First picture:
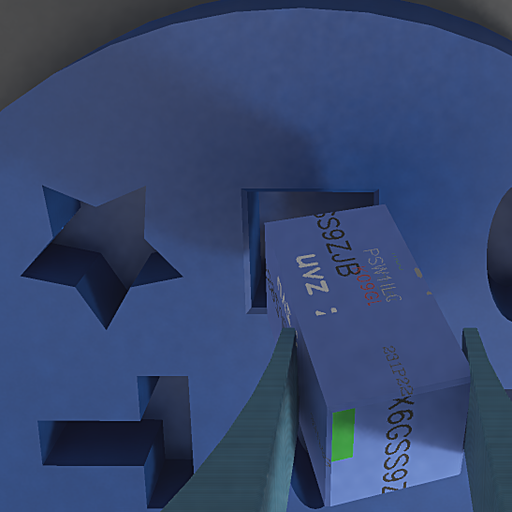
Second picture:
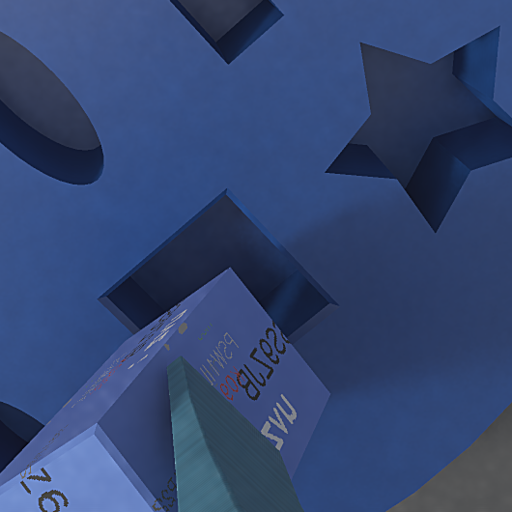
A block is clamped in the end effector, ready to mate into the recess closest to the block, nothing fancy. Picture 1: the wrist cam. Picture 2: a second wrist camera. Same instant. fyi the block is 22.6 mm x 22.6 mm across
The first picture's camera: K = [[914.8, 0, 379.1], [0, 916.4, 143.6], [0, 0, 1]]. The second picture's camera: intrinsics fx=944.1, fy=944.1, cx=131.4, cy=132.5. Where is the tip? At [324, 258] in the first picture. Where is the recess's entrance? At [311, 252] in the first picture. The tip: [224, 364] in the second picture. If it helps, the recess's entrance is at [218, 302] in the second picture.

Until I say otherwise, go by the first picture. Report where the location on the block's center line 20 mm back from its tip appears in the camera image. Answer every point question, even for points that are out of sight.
[354, 332]
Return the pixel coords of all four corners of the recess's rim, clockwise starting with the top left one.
[246, 193], [373, 193], [373, 310], [250, 309]
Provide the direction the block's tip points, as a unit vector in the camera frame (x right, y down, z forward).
[-0.30, -0.53, 0.79]
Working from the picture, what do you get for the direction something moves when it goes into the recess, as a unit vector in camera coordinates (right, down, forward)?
[0.00, -0.28, 0.96]
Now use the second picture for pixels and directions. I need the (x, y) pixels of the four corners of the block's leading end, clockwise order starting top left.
[132, 340], [231, 271], [325, 389], [218, 451]
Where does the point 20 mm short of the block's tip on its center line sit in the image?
[174, 435]
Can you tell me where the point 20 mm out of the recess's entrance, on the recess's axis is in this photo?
[234, 368]
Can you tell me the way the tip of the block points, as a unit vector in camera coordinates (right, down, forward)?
[0.41, -0.25, 0.88]
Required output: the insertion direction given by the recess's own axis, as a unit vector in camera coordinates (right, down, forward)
[-0.02, -0.28, 0.96]
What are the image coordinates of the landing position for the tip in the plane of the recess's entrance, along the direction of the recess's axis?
[217, 329]
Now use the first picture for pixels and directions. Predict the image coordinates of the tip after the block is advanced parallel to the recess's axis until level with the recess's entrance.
[327, 237]
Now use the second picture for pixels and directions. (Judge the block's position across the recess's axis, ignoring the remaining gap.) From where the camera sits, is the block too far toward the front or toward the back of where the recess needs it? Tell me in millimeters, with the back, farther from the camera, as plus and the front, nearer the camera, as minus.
+4.5 mm
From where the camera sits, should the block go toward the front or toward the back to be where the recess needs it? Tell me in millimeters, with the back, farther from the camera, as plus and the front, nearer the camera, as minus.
-4.5 mm
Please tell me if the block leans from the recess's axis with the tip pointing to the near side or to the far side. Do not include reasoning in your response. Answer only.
far side
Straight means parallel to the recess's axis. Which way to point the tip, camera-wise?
Toward the camera.
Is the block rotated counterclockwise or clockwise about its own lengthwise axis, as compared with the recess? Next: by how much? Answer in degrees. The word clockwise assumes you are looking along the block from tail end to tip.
0 degrees
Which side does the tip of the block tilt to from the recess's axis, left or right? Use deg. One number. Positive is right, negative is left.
24
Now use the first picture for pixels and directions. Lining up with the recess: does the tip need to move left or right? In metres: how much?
left, 0.0027 m
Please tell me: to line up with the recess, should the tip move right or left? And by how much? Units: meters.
left, 0.0027 m
